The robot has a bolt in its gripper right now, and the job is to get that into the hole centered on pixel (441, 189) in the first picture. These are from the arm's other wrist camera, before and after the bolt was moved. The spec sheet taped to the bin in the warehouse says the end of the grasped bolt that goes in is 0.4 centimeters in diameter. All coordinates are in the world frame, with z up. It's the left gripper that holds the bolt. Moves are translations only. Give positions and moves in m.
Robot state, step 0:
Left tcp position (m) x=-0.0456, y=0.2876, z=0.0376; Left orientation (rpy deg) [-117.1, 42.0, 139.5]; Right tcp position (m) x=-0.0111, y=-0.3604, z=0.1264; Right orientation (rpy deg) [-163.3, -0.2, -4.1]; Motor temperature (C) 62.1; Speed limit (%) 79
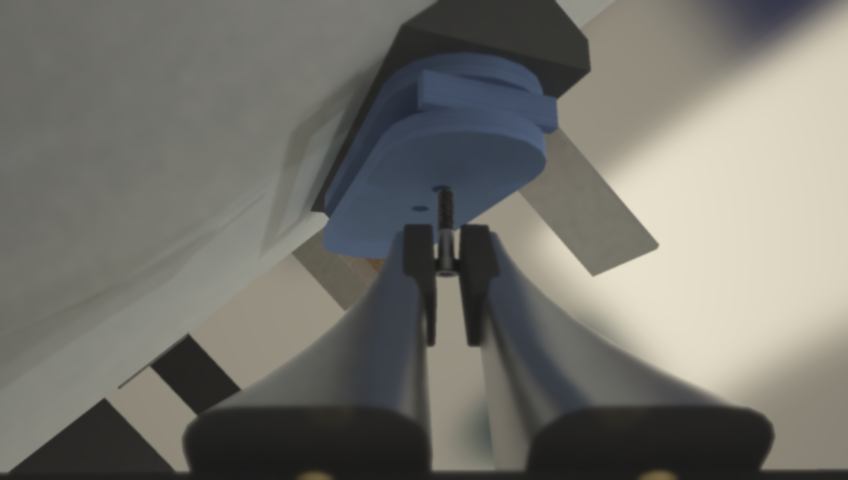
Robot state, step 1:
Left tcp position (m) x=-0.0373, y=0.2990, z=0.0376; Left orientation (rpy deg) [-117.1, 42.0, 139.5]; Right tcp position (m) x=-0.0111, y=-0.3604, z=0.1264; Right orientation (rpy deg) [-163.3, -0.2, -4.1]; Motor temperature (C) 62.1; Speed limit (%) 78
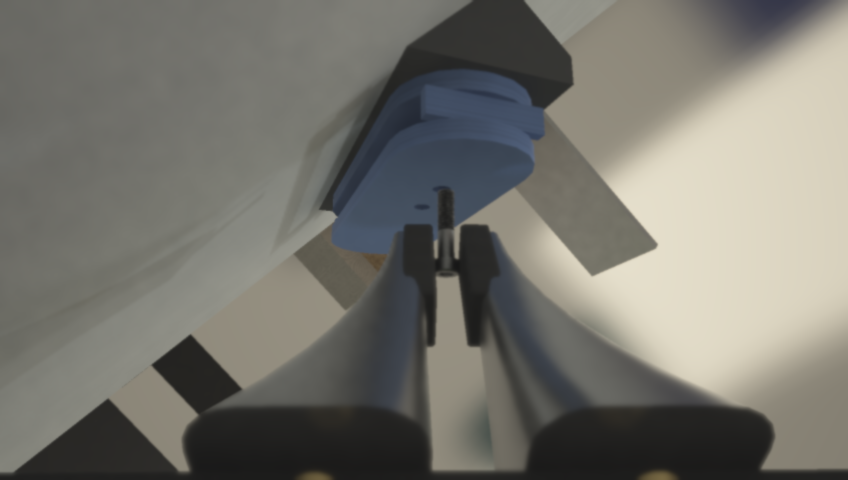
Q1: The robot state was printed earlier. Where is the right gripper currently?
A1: x=-0.0111, y=-0.3604, z=0.1264
